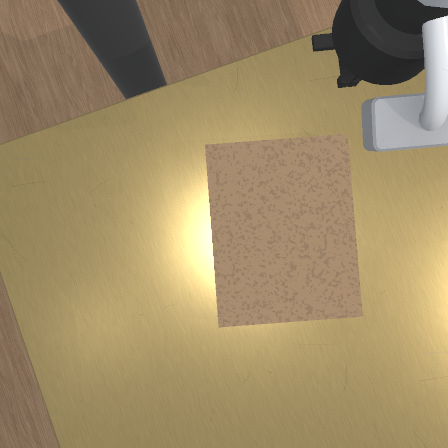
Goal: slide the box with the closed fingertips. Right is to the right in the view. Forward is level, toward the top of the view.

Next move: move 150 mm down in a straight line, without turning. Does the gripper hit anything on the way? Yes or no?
Yes
